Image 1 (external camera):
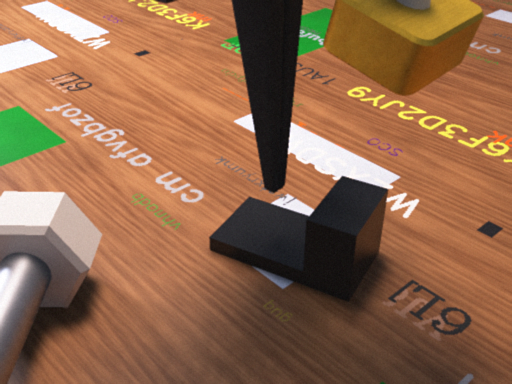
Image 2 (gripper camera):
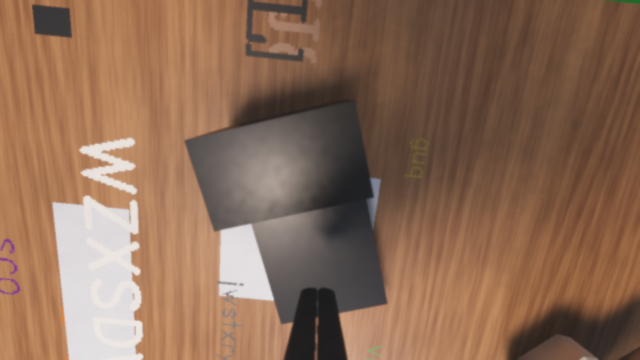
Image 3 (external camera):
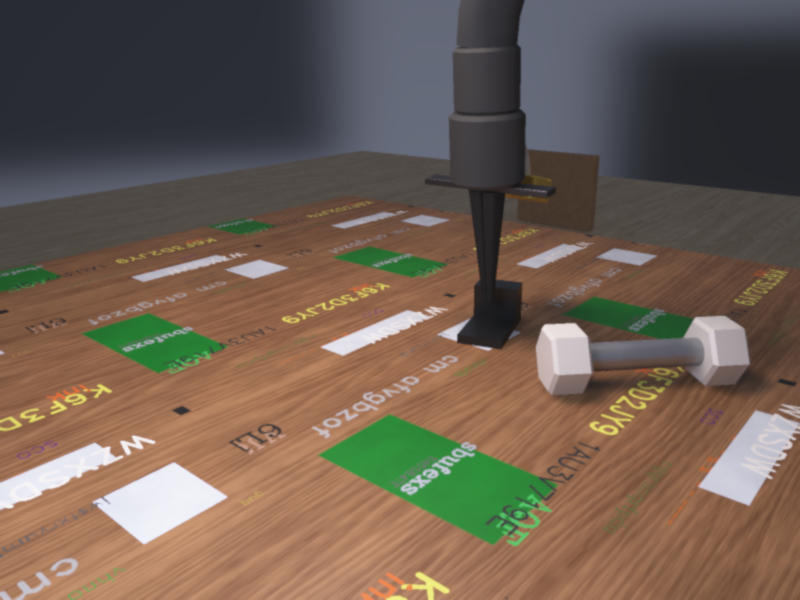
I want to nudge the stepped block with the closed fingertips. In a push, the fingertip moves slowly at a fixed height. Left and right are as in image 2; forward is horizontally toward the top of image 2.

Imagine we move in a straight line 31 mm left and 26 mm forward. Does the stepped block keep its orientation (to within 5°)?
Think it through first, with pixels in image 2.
The push goes from (317, 295) to (208, 212).
In image 2, it goes mostly left.
The center of mass is at (300, 189). Projected to the push's height, it's at (294, 211).
The push's line passes below the center of mass.
Pushing left, below the center of mass, turns it clockwise.
Answer: No

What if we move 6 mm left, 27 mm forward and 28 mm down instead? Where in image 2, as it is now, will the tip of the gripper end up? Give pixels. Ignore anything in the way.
(301, 184)

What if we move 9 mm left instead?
(287, 295)

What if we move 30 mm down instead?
(319, 250)
